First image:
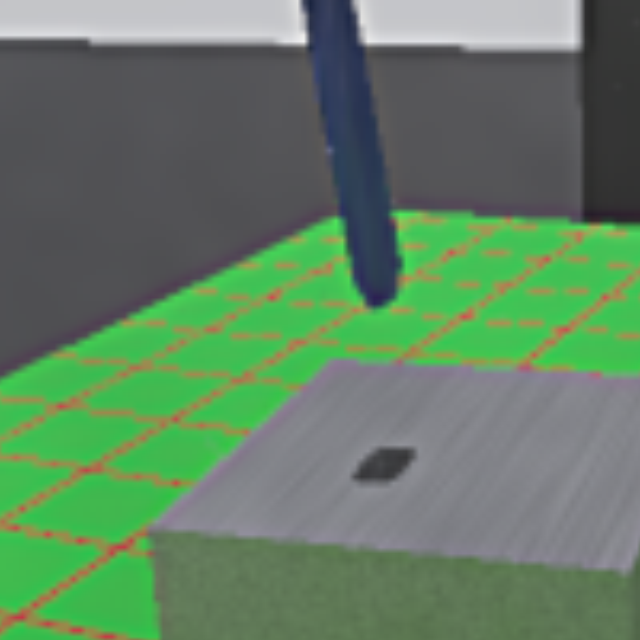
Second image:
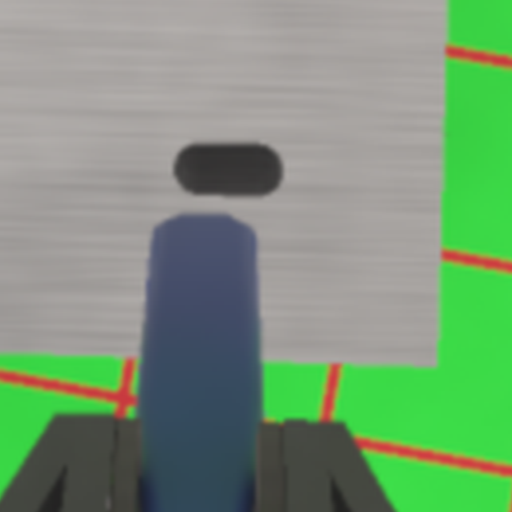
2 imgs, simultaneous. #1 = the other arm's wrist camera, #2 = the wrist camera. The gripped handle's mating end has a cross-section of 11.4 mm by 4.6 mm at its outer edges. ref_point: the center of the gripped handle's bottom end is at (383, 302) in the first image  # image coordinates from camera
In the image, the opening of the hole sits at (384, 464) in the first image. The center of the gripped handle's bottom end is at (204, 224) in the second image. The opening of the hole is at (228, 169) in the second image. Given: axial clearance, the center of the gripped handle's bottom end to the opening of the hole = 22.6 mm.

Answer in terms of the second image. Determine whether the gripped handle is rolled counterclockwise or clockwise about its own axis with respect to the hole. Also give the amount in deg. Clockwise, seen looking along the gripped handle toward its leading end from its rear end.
0°
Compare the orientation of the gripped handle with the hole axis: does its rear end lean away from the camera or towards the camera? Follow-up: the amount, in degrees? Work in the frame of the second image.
away, 7°
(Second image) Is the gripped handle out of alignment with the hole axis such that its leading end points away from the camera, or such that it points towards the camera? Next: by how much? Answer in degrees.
towards, 7°
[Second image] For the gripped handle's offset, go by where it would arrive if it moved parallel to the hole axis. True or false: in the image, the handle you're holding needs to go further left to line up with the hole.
False
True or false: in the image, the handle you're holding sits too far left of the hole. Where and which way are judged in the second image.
True
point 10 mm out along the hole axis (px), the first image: (380, 396)
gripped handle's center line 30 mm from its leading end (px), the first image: (343, 82)
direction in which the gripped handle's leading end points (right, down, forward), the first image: [0.17, 0.95, 0.25]
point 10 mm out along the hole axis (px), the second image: (228, 193)
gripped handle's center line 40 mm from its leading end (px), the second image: (199, 424)
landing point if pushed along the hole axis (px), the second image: (205, 166)
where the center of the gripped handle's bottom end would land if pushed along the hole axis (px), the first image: (392, 457)
